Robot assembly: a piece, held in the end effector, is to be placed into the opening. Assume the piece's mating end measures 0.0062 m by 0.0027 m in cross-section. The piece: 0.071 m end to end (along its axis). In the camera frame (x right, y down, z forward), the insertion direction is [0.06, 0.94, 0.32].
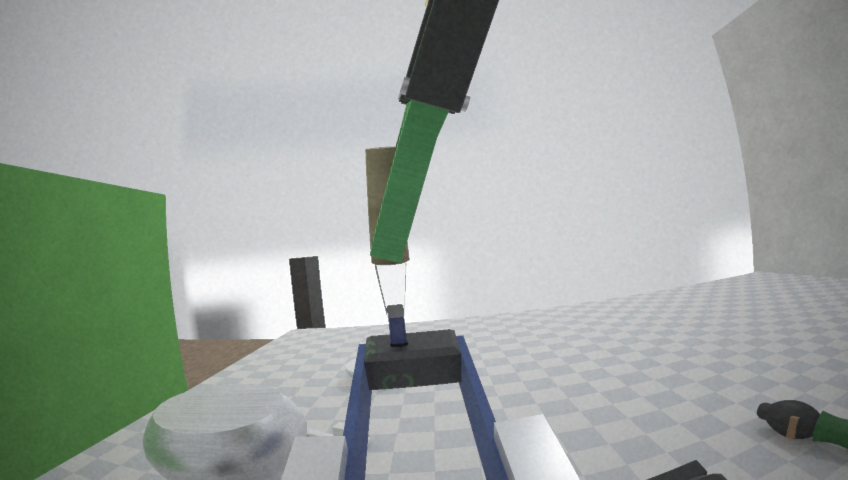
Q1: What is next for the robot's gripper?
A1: It's lined up and straight, so push it straight in.
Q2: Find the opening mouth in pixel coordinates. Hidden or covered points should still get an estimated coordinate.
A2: [399, 344]
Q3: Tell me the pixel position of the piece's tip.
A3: [398, 341]
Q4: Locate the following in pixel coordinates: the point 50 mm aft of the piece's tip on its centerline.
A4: [386, 212]
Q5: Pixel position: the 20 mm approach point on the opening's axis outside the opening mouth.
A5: [394, 297]
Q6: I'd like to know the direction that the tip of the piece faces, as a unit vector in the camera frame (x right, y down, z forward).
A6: [0.06, 0.94, 0.32]
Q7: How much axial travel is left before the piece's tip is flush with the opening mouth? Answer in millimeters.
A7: 1.1 mm
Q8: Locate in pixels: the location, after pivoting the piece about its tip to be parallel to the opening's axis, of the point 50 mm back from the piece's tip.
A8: [386, 212]
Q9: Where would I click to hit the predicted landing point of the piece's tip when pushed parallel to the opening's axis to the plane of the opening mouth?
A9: [399, 344]
